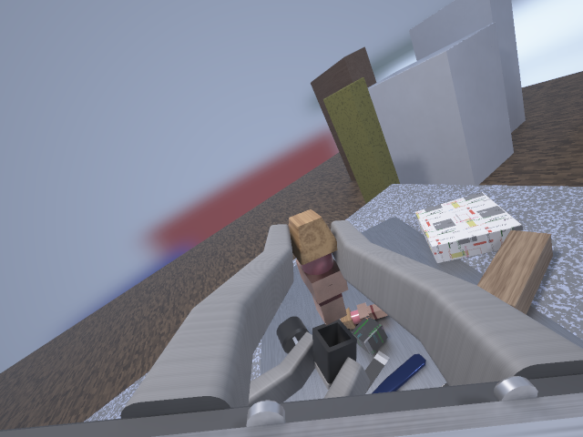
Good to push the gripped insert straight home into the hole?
No. Swing the gripped insert's back end 11° to the right and 7° further from the camera, pivoting on its tip. Turn it 5° anticlockwise, as seen from its back end. Shift the gripped insert 1 mm to the right and 2 mm nearer to the camera. Then push it straight in.

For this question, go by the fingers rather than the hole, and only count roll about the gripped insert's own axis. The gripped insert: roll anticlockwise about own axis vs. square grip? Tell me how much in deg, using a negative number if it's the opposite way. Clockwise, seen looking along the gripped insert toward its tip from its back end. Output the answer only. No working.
+14

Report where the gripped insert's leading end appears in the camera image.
[331, 312]

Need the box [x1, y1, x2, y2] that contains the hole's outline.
[317, 322, 351, 347]

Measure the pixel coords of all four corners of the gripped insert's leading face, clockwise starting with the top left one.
[317, 310], [335, 301], [346, 315], [326, 325]

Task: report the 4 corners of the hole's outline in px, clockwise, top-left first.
[317, 329], [337, 322], [351, 338], [329, 347]

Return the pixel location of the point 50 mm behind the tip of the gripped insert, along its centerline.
[308, 232]

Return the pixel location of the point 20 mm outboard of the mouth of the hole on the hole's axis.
[333, 303]

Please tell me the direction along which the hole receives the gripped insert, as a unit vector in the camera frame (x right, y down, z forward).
[0.06, 0.95, 0.30]

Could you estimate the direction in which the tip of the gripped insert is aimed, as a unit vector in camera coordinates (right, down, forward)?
[0.27, 0.88, 0.38]

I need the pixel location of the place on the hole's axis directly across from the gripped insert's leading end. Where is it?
[333, 315]

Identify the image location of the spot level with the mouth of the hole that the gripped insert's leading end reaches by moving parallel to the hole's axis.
[331, 331]
